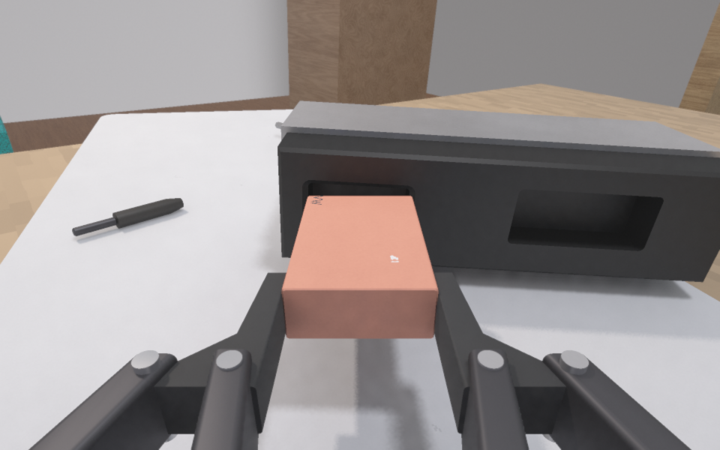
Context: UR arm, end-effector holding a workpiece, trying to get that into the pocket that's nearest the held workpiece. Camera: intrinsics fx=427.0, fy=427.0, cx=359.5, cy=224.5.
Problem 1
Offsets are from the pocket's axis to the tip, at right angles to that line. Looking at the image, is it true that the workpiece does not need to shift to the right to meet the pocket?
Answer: Yes

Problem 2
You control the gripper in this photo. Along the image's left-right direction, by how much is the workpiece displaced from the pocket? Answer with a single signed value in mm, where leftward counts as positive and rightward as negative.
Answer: -1.0 mm

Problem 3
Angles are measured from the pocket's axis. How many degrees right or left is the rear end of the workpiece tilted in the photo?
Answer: 1.6° right.

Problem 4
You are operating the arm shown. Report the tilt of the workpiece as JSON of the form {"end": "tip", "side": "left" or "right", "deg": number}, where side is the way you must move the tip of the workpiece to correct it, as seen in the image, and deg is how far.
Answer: {"end": "tip", "side": "right", "deg": 1.6}

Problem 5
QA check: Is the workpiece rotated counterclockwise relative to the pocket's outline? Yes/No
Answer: Yes

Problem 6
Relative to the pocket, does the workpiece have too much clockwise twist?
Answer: No.

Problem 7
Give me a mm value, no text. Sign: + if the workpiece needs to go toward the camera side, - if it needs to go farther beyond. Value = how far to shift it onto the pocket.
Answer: -1.3
